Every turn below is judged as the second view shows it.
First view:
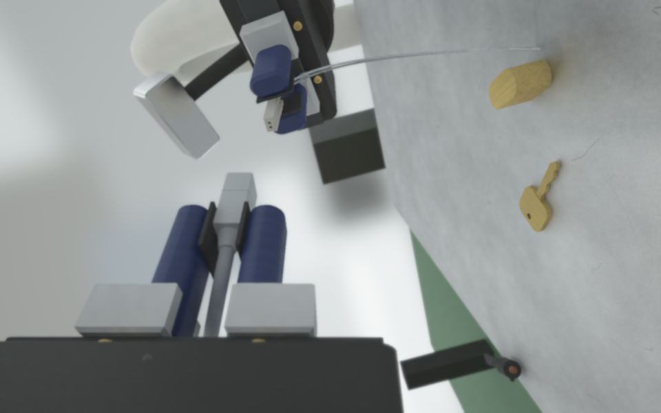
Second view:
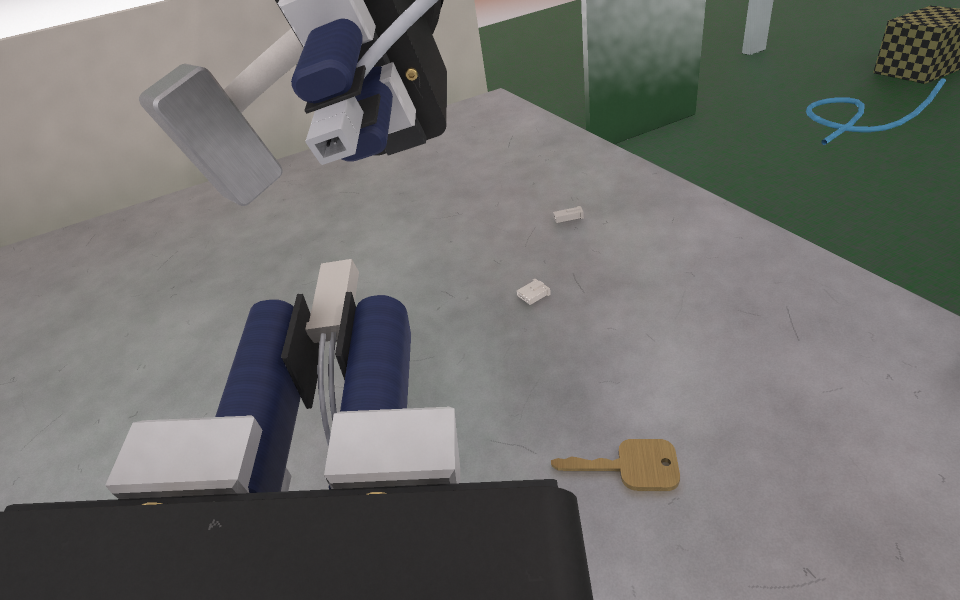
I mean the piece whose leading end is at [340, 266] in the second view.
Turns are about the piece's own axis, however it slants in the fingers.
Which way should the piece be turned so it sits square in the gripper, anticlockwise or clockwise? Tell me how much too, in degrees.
Clockwise, 10°

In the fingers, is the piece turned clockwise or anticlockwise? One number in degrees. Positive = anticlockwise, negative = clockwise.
10
